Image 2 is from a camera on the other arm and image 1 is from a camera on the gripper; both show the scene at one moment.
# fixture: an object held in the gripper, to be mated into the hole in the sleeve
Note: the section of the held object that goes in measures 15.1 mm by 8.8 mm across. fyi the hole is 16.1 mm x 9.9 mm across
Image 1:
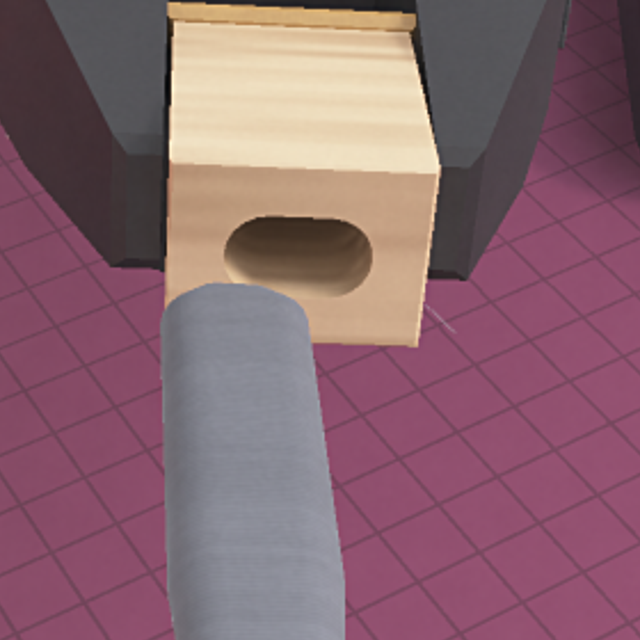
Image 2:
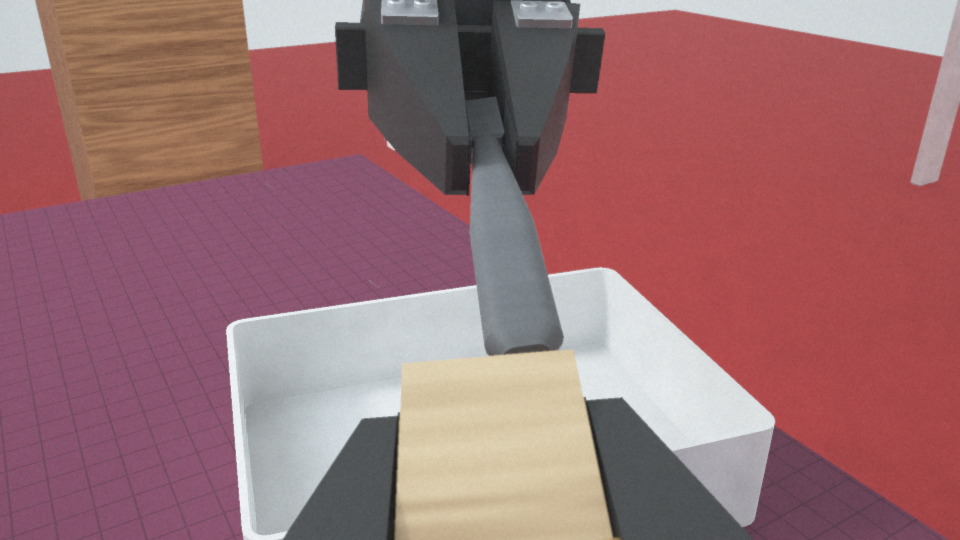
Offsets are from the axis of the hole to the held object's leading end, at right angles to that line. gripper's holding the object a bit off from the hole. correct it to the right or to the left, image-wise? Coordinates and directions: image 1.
to the right
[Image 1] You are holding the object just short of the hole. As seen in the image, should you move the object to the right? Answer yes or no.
Yes
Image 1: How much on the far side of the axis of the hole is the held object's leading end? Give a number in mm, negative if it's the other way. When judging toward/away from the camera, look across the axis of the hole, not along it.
-0.7
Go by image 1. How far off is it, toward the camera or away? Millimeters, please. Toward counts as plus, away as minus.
+0.7 mm
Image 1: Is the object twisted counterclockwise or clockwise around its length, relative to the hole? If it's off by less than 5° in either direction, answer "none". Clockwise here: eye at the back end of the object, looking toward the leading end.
none
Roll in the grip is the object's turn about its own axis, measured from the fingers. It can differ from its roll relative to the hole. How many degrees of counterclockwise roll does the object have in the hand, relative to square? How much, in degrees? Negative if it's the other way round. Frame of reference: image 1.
-9
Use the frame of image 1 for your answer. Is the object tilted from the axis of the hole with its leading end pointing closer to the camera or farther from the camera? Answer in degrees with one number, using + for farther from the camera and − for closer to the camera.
-2
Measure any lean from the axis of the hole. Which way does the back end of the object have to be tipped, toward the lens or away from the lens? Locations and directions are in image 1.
Toward the lens
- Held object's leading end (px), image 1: x=232, y=305
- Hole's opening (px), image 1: x=298, y=257
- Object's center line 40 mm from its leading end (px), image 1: x=254, y=563
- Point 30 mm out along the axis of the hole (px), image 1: x=311, y=417
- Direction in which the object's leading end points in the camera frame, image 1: [-0.06, -0.63, 0.78]
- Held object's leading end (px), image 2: x=526, y=356
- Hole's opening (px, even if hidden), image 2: x=491, y=400
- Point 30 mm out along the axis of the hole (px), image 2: x=482, y=290
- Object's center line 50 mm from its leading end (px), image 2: x=499, y=214
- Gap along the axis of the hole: 10.2 mm
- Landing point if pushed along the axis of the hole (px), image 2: x=532, y=397
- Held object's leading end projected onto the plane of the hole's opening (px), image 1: x=231, y=255
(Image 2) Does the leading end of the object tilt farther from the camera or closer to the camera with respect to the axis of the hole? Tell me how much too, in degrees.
Closer, 2°
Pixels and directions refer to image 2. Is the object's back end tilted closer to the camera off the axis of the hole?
No
